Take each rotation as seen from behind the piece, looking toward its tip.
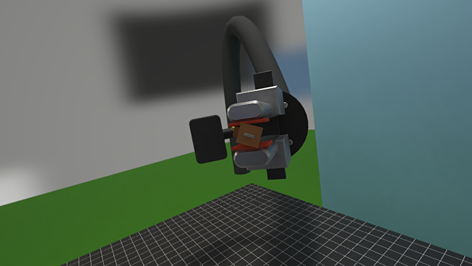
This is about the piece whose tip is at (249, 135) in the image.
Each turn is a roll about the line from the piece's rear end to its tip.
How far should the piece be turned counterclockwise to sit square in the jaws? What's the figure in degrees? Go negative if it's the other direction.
-22
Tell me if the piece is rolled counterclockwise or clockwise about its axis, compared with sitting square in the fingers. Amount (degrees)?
22° counterclockwise
